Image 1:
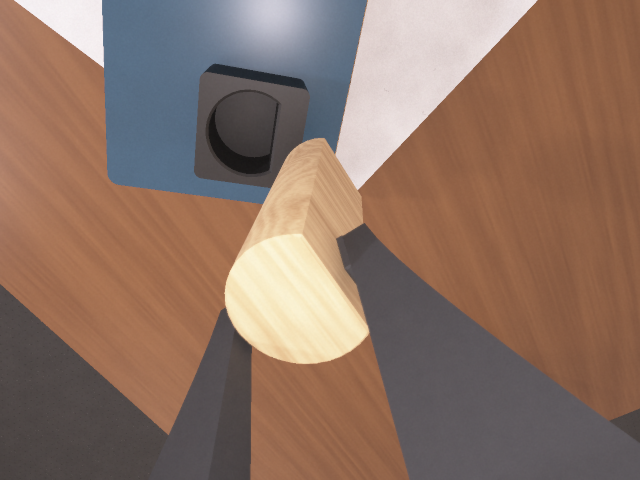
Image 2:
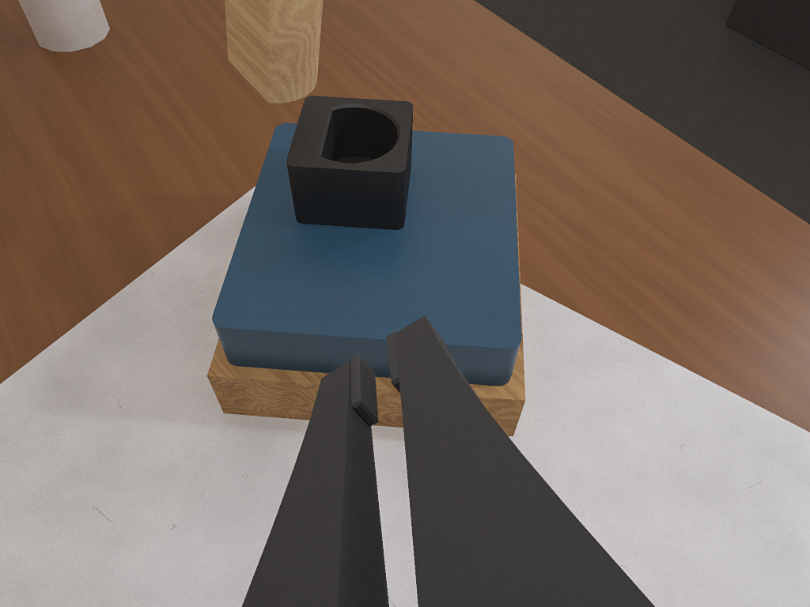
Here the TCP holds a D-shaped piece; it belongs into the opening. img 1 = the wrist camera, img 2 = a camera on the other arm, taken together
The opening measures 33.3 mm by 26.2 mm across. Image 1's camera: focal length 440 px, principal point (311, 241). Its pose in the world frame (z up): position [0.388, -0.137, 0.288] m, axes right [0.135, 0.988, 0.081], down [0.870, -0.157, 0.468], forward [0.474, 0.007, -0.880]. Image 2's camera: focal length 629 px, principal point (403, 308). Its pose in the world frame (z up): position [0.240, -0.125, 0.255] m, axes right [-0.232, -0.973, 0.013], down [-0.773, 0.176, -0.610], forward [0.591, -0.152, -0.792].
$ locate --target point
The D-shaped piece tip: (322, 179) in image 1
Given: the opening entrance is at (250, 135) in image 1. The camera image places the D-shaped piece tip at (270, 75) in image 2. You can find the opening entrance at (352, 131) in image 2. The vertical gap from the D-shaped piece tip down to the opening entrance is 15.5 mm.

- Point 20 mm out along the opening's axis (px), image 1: (248, 149)
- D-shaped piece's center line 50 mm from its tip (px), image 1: (313, 233)
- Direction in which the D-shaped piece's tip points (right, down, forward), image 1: [0.08, -0.43, 0.90]
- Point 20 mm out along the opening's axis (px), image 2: (349, 83)
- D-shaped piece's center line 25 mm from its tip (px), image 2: (271, 8)
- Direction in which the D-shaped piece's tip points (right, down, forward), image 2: [-0.17, 0.58, 0.79]
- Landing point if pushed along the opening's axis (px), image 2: (277, 112)
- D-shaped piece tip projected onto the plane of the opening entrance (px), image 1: (319, 167)
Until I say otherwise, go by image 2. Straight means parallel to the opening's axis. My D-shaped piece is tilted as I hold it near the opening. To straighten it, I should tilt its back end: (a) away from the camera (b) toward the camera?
a
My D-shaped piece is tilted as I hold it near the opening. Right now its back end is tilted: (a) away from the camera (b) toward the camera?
b
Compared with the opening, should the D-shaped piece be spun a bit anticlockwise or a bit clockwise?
clockwise
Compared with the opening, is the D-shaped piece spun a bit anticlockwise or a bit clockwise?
anticlockwise
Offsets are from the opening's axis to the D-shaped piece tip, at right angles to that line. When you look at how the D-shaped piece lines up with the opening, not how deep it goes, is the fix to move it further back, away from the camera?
No
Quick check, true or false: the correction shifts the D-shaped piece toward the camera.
True
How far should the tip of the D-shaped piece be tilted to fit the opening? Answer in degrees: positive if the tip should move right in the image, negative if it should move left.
+9°
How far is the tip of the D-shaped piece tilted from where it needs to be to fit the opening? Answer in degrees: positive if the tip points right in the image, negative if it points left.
-9°
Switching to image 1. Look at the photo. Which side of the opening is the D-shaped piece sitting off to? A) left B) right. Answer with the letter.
B
